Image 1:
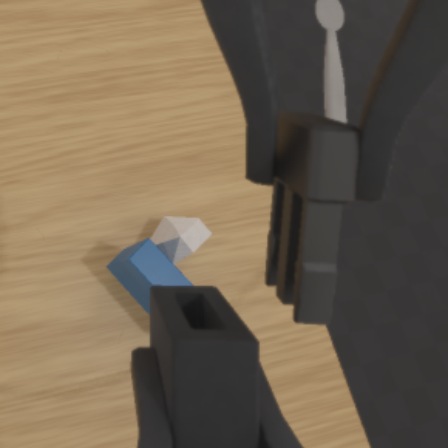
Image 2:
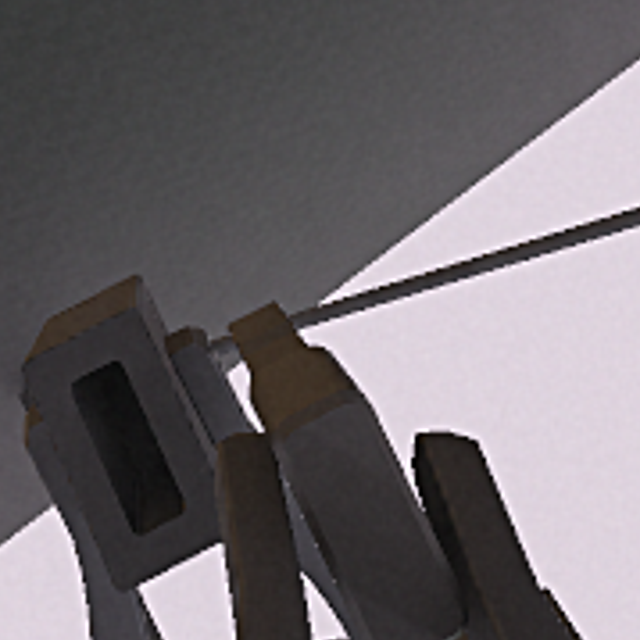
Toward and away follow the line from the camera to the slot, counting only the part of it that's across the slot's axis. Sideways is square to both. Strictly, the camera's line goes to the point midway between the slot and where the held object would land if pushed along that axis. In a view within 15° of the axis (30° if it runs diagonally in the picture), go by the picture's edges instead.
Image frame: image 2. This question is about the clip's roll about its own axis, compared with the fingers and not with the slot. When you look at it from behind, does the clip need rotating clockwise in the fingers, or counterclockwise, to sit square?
clockwise
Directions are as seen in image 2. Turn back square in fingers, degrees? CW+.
+25°
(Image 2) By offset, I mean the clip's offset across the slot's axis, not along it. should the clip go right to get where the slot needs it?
no
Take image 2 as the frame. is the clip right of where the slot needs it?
yes
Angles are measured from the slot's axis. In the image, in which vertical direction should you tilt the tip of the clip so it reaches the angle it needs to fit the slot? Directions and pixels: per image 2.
Down
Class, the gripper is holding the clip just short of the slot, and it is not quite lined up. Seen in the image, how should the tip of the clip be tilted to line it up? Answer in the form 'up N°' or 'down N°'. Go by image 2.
down 5°
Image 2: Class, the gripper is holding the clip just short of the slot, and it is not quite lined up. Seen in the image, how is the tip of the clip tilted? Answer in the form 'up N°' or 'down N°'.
up 5°
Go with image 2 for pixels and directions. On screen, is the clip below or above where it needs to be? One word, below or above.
above
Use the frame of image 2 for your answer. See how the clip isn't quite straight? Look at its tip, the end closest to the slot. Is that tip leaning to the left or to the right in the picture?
Left
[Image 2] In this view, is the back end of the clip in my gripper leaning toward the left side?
No
